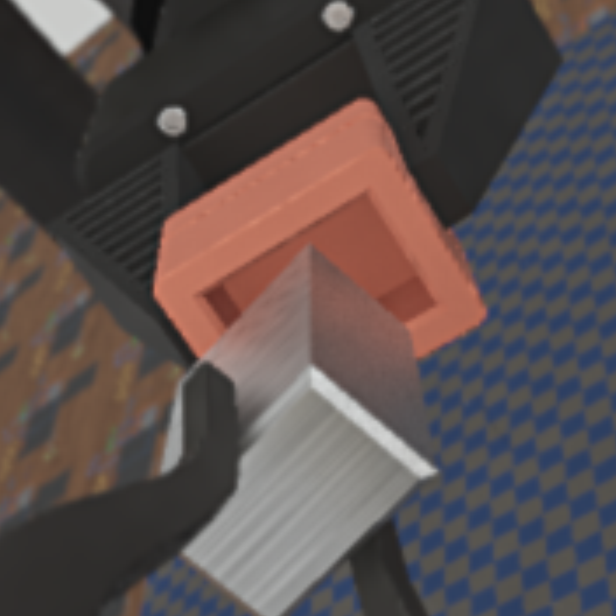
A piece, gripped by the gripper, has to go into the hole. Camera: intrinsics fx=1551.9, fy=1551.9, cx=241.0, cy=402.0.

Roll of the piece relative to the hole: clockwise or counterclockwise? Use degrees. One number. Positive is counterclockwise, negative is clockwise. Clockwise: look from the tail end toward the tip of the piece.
16.0

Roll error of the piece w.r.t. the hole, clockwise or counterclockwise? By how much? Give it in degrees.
counterclockwise, 16.0°

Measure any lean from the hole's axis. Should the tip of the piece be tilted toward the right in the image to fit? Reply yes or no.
no

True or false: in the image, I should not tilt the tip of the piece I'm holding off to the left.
False

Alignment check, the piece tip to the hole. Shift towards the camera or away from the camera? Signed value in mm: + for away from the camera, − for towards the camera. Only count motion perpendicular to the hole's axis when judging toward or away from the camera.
-1

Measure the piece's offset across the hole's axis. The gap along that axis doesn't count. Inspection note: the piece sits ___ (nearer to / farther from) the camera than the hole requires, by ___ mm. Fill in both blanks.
Farther from, 1 mm

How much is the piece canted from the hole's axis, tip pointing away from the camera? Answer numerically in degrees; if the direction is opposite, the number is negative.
2.9

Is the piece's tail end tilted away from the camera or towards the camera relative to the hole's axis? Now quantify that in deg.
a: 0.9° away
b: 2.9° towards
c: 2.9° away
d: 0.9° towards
b

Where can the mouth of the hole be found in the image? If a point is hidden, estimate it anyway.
(320, 302)

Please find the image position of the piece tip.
(293, 352)

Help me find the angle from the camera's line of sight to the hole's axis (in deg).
21.0°

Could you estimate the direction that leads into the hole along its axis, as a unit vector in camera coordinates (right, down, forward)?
[0.00, -0.41, 0.91]

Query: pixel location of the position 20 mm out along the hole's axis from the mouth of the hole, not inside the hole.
(327, 362)

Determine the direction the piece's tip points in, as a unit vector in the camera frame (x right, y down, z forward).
[0.04, -0.37, 0.93]

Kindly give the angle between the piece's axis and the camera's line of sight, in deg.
20.0°

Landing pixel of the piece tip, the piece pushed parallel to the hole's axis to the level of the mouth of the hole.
(291, 315)

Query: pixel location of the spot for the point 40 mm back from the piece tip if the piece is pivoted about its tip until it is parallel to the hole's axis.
(304, 507)
